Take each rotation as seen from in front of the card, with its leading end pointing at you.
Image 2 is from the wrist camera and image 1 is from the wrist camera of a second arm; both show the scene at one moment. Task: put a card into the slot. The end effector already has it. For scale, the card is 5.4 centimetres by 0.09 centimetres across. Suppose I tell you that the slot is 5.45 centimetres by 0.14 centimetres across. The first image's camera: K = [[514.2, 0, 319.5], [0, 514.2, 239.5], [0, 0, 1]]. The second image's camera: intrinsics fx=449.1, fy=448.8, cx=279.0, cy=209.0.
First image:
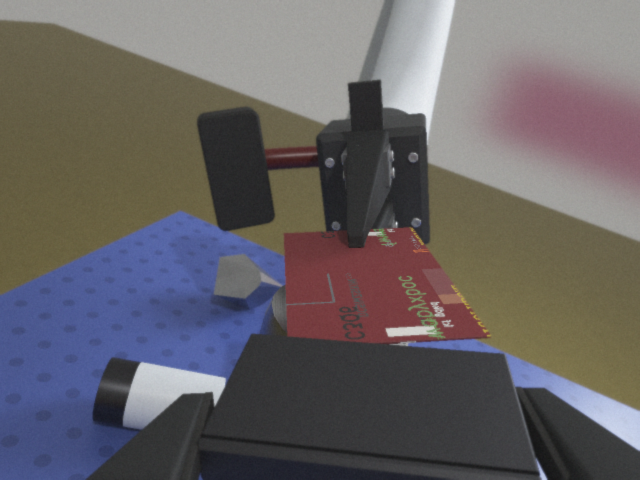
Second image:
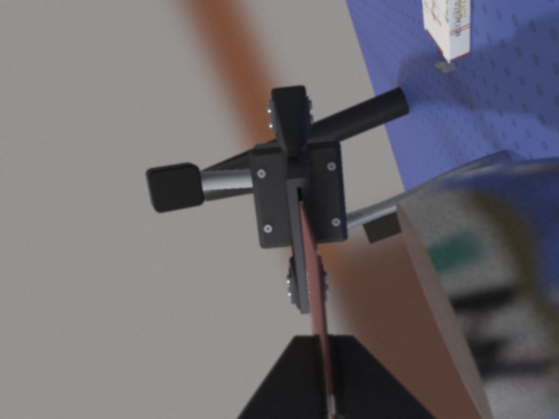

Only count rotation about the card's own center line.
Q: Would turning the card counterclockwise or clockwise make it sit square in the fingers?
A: counterclockwise

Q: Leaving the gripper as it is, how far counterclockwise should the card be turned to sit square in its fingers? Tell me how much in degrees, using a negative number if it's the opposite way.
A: 5

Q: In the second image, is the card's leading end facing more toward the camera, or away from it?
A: away

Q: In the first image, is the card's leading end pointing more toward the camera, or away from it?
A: toward
